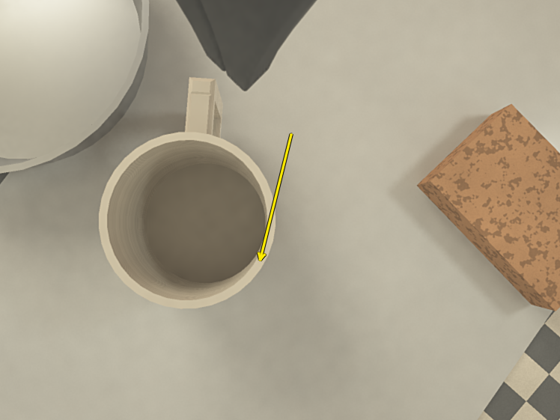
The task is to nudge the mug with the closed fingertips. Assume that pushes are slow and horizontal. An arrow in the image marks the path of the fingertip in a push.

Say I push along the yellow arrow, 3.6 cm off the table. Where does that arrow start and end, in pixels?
From [291, 134] to [260, 259]

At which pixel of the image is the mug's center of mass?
[200, 209]

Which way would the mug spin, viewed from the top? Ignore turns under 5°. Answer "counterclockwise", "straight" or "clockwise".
clockwise
